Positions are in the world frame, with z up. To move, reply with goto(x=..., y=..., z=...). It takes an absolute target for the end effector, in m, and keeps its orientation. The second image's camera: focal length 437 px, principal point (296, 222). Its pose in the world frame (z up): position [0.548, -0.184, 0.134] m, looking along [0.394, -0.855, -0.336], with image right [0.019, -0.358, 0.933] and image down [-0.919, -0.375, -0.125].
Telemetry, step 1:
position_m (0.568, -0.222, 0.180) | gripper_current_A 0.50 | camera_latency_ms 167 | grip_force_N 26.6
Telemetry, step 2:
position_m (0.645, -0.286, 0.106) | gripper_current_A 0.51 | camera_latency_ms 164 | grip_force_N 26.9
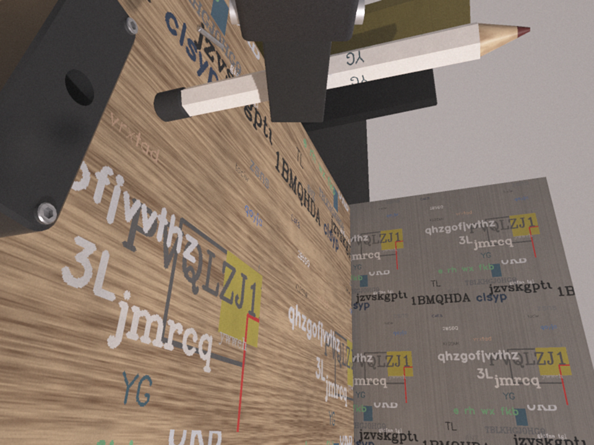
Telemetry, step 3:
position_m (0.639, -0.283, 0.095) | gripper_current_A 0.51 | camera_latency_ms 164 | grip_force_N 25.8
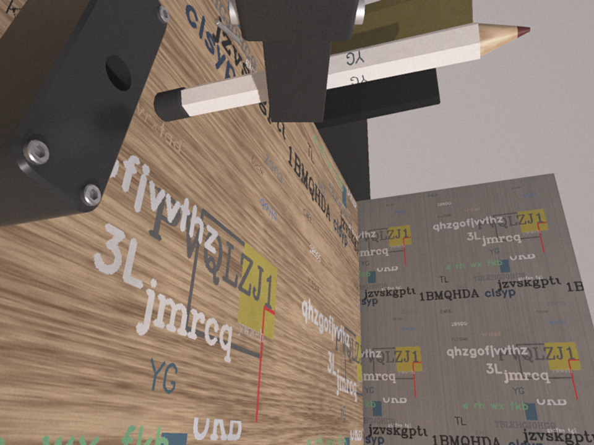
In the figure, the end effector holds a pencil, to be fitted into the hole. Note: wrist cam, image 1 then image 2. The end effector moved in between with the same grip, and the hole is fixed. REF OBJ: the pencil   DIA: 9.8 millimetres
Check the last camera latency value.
164 ms

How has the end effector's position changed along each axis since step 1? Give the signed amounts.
(0.071, -0.061, -0.085)

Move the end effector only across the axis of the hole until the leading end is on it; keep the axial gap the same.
goto(x=0.645, y=-0.270, z=0.095)
